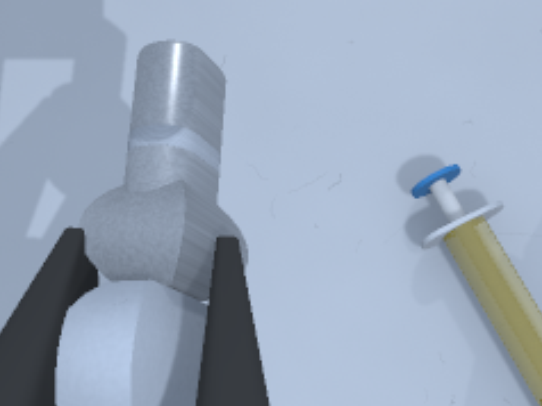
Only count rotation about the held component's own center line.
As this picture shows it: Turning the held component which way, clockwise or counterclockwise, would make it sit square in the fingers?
Clockwise
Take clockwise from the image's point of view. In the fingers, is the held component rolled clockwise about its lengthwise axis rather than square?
No
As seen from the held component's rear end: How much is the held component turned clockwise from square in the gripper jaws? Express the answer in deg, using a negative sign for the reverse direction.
-23
